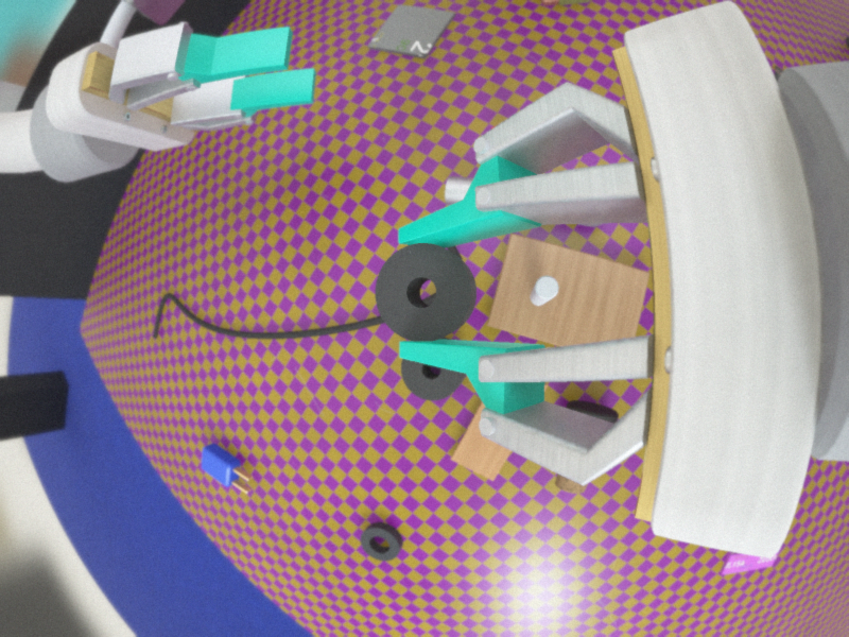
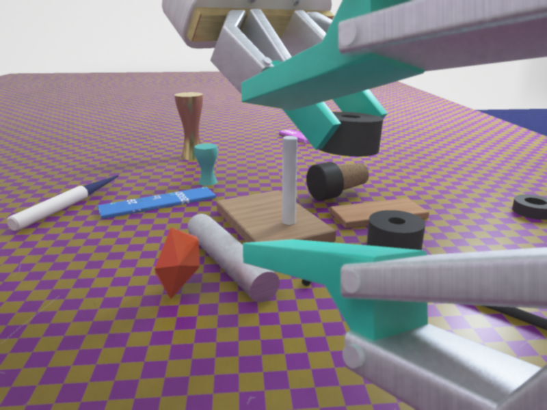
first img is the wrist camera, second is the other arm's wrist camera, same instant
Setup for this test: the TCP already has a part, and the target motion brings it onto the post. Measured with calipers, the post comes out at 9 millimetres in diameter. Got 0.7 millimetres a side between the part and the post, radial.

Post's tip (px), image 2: (290, 137)
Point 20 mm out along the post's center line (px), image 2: (290, 104)
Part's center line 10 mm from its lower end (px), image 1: (426, 292)
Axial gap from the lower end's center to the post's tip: 1 mm
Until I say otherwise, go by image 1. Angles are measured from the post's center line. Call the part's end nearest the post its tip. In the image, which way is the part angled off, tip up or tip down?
Tip up
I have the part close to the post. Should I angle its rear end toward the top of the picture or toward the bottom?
Top
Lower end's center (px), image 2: (347, 149)
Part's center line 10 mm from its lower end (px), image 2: (349, 131)
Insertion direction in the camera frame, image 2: [0.00, 0.92, 0.38]
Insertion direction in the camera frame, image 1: [0.25, 0.01, 0.97]
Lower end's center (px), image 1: (433, 292)
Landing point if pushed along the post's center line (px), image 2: (347, 151)
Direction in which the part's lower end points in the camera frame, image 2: [-0.05, 0.94, 0.34]
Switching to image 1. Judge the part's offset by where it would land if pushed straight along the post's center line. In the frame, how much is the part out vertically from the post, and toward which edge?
2 mm, toward the bottom edge
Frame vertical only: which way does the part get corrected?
Toward the top
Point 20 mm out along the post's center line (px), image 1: (552, 281)
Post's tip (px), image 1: (547, 287)
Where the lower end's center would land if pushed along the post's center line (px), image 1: (434, 293)
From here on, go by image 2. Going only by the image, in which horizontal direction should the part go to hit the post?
Leftward
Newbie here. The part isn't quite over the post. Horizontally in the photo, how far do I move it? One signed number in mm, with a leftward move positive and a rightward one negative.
+33 mm
